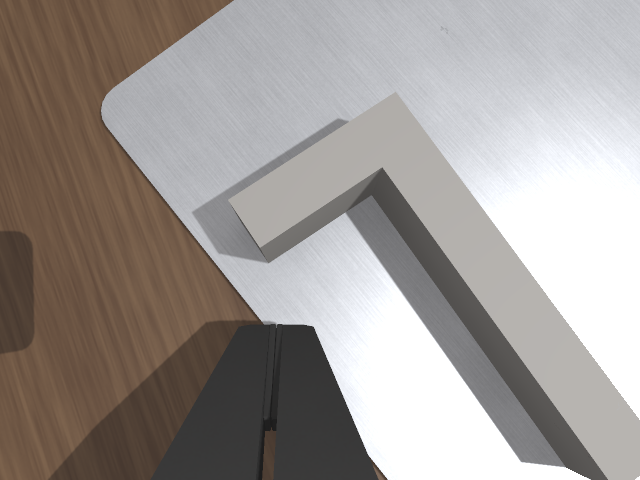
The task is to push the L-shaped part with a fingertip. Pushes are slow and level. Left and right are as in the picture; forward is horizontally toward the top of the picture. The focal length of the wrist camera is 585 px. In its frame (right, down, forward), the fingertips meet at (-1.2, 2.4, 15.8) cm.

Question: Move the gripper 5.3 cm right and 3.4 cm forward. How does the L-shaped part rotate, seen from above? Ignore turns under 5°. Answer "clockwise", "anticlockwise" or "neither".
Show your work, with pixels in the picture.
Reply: The push goes from (276, 330) to (465, 206).
In the picture, it goes mostly right.
The center of mass is at (438, 263).
The push's line passes above the center of mass.
Pushing right, above the center of mass, turns it clockwise.
Answer: clockwise

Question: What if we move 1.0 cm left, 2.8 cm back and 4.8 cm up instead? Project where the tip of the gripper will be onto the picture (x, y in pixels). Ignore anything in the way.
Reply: (201, 479)

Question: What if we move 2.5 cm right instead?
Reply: (367, 331)
